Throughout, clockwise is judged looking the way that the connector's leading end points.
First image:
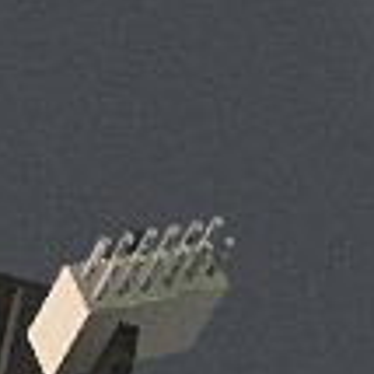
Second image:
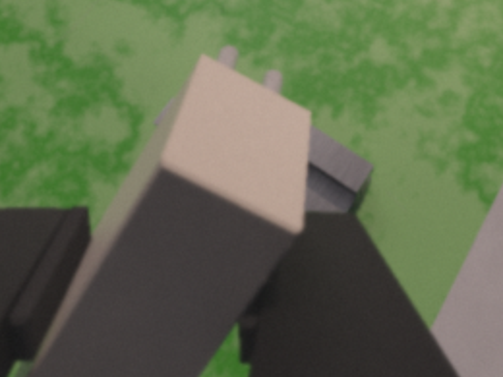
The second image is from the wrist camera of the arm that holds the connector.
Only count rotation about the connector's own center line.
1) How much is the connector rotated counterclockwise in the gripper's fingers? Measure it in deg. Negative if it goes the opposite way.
-31
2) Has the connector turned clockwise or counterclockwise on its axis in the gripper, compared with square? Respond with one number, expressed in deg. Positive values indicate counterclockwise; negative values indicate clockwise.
-31
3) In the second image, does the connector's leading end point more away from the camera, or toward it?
Away
